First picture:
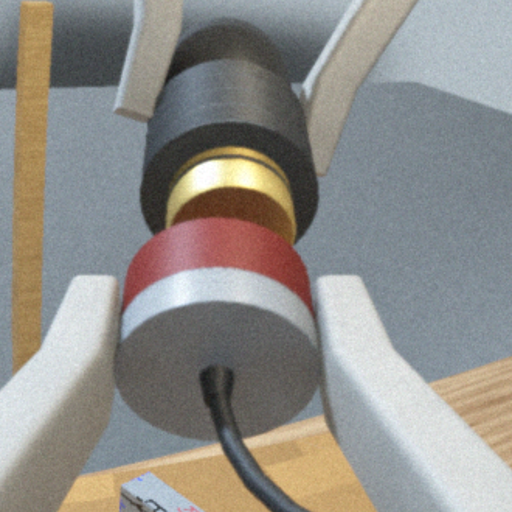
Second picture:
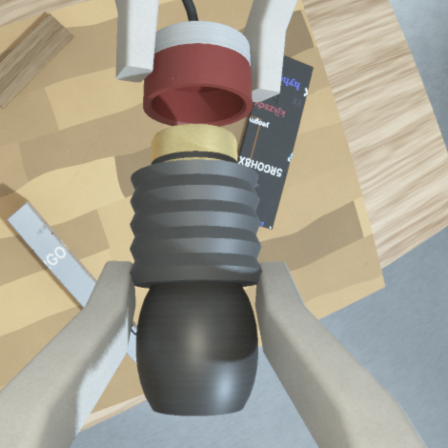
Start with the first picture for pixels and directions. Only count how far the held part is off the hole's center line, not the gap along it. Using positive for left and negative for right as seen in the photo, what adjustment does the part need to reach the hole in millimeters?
+3.1 mm
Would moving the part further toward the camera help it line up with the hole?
No
